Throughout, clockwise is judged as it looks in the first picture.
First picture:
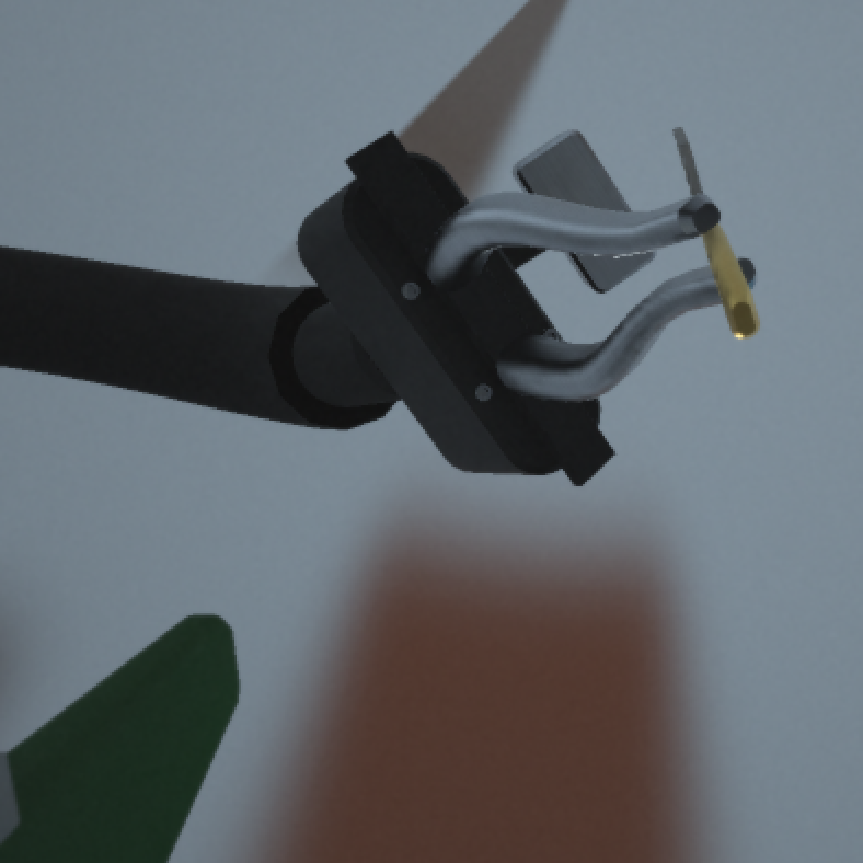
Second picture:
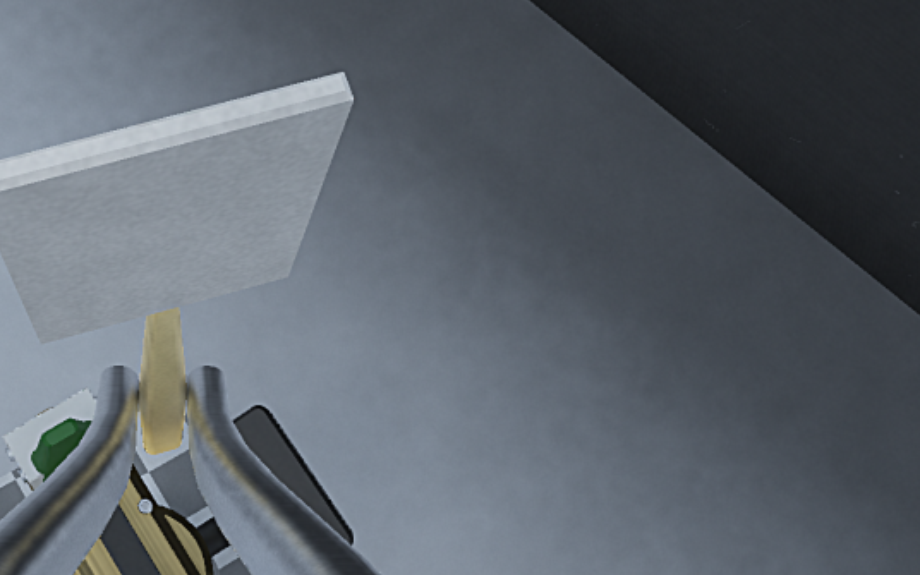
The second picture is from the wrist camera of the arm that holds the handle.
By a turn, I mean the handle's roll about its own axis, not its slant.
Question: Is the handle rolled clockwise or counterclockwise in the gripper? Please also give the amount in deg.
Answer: 16° clockwise
